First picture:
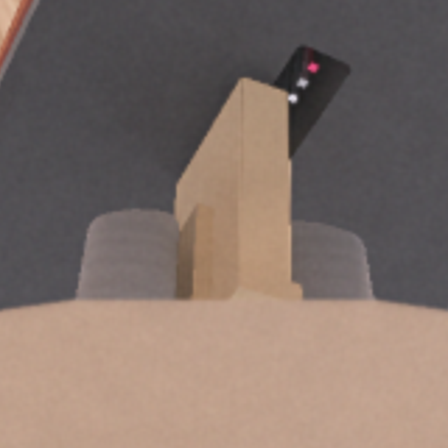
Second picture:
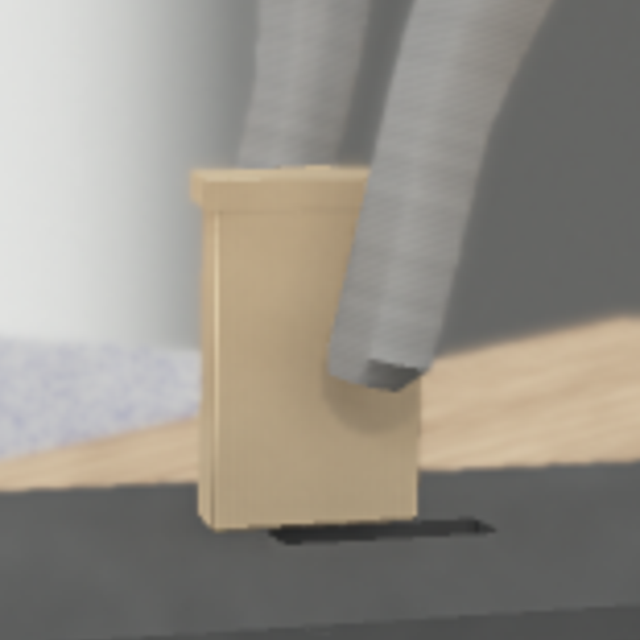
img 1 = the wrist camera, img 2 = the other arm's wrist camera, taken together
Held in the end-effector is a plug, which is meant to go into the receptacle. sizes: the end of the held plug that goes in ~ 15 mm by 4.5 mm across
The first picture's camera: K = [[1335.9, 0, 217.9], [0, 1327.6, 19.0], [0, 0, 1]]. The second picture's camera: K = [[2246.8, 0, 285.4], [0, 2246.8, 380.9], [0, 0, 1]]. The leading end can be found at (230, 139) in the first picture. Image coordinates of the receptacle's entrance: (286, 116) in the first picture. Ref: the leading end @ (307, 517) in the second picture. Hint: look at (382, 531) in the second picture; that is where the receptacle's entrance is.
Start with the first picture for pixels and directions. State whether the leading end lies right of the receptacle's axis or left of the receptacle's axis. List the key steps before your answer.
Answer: Leading end at (230, 139), receptacle at (286, 116)
Gap along the axis ≈ 0.6 mm
Pushed straight in, it lands at (231, 135)
Its miss has a component of 51.4 px left
Scale that way ≈ 11.23 px/mm
Offset = 51.4 / 11.23 = 4.6 mm
Answer: Left

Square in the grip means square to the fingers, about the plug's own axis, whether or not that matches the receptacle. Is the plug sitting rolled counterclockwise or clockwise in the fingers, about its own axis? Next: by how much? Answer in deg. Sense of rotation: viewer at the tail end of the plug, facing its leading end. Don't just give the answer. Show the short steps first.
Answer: Across its leading end, its midline runs from (207, 131) to (253, 147)
Square in the fingers, that would run from (205, 137) to (255, 141)
So it's rolled about 19° clockwise
Answer: Clockwise, 19°

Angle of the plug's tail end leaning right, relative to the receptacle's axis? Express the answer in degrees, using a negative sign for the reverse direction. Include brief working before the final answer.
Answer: Leading end at (230, 139)
10 mm back along its center line: (228, 221)
If it were straight, that would be at (216, 216)
The difference has a component of 11.8 px right
At about 11.97 px/mm, that's 11.8 / 11.97 = 1.0 mm
Its tail end leans asin(1.0 / 10) = 6° that way, so its leading end points left
Answer: 6

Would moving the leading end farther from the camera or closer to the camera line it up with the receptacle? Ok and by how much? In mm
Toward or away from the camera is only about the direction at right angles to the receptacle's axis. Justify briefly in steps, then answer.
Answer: The first picture: leading end at (230, 139), receptacle at (286, 116)
The second picture: leading end at (307, 517), receptacle at (382, 531)
Let g be the gap along the axis, d the offset away from the first picture's camera, and s the offset to the right in the first picture
s ≈ -4.6 mm
In the first picture it looks 2.7 mm out along the axis: 0.64 g + 0.77 d + 0.02 s = 2.7
In the second picture it looks 0.9 mm out along the axis: 0.98 g - 0.12 d - 0.17 s = 0.9
Solving: g = 0.5 mm, d = 3.2 mm
Answer: Closer, 3.2 mm

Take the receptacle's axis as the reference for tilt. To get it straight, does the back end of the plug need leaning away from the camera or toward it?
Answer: Toward the camera
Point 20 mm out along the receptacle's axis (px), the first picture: (265, 281)
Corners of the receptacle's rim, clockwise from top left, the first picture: (300, 42), (354, 67), (273, 184), (222, 162)
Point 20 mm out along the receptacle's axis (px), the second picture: (384, 244)
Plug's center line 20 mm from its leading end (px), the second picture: (315, 237)
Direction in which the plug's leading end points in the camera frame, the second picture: [-0.02, 0.97, 0.24]
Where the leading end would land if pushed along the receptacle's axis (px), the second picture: (307, 525)
